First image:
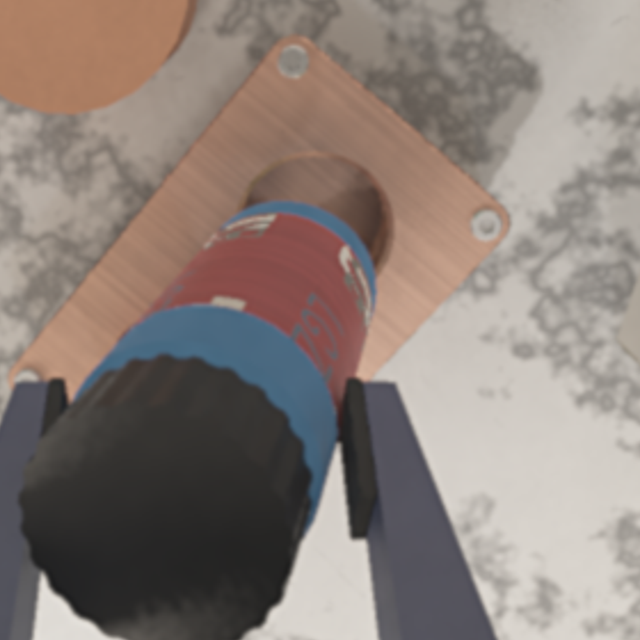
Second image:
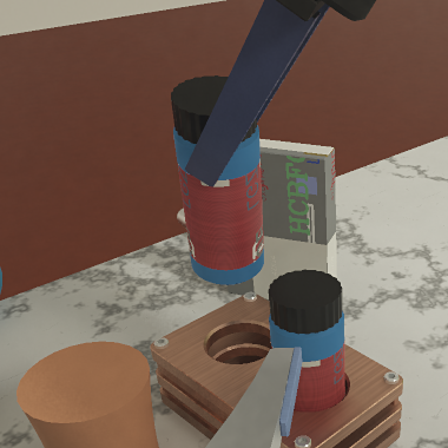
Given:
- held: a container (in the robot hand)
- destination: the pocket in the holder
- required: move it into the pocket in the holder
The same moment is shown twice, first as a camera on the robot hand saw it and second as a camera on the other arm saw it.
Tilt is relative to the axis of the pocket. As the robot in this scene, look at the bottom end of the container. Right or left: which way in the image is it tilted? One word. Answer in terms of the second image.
left
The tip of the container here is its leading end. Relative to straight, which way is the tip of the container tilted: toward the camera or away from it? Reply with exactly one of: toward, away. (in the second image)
away
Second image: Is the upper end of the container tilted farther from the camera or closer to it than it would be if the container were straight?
closer
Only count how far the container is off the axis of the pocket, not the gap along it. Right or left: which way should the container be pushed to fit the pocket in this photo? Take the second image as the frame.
It should be pushed to the right.
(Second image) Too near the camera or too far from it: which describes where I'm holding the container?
Too near the camera.
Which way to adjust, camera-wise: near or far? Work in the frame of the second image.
Far.
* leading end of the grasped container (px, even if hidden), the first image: [289, 283]
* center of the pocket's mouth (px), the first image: [313, 230]
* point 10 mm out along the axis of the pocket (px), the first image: [314, 240]
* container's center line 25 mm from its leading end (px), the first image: [260, 335]
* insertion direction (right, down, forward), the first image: [0.10, -0.23, 0.97]
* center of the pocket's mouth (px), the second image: [241, 341]
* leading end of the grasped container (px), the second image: [228, 264]
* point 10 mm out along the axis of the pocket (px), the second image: [239, 324]
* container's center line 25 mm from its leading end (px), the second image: [224, 218]
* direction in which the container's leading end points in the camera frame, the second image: [-0.08, 0.69, 0.72]
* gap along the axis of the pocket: 46.2 mm
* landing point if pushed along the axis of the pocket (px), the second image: [238, 347]
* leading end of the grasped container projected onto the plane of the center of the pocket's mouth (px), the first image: [292, 229]
